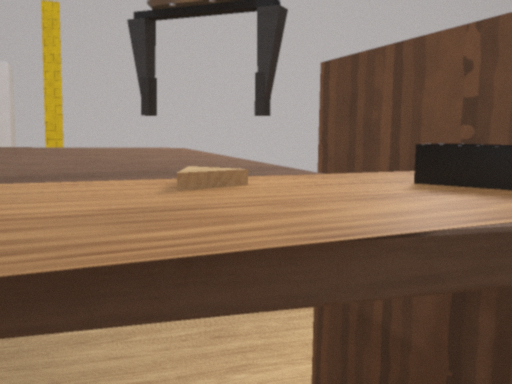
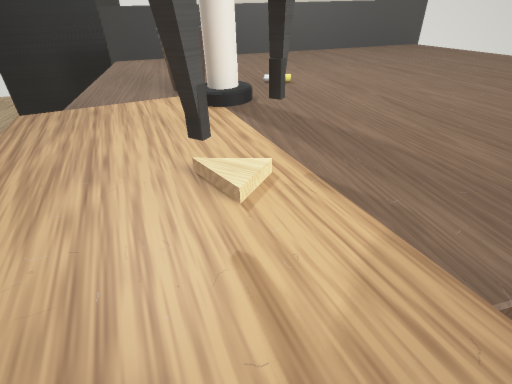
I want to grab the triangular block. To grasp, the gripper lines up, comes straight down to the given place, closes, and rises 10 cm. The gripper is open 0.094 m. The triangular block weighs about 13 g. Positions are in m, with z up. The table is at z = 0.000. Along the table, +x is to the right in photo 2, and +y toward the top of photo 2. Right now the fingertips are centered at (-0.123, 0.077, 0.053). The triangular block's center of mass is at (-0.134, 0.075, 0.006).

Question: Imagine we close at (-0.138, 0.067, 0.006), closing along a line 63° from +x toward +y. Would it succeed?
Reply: Yes
